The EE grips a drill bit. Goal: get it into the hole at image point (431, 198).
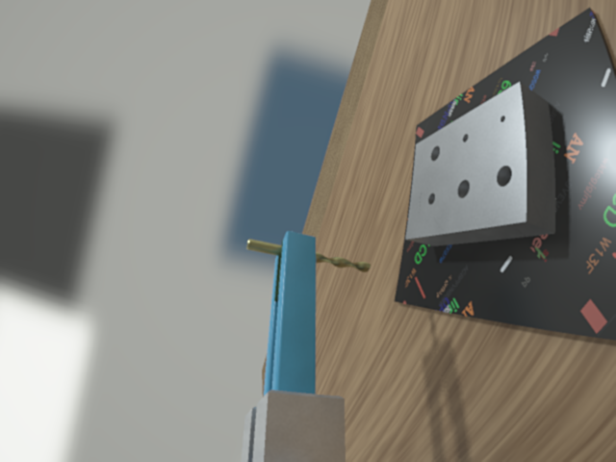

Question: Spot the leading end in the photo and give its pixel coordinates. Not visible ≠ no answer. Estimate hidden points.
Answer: (368, 268)
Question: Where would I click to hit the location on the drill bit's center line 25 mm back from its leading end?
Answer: (317, 258)
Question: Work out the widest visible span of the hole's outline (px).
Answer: 12
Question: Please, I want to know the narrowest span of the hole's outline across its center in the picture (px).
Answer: 6
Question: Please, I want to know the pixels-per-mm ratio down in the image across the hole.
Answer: 2.4
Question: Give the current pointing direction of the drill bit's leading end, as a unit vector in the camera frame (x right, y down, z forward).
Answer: [0.96, 0.21, 0.20]
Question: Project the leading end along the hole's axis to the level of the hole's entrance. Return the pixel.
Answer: (392, 272)
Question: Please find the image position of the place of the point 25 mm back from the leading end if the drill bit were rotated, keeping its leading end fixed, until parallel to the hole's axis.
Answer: (317, 257)
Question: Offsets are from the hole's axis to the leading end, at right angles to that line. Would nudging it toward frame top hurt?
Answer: No
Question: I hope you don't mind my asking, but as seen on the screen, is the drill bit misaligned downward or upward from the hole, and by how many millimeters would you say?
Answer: Downward, 35.9 mm
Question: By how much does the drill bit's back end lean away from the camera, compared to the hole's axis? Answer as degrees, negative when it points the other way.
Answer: 0
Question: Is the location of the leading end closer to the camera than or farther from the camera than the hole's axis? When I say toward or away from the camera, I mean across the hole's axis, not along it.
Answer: Farther
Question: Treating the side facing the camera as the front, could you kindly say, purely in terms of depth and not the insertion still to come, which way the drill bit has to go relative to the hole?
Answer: Toward the front
